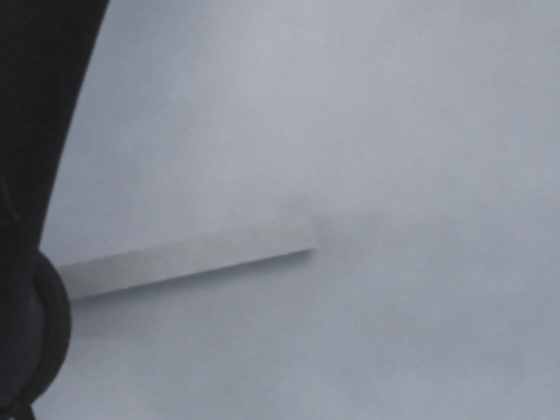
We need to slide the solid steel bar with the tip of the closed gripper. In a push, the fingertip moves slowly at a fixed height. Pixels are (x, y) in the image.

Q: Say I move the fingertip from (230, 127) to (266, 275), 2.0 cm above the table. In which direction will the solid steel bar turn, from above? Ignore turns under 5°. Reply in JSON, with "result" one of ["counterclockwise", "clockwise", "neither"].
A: {"result": "clockwise"}
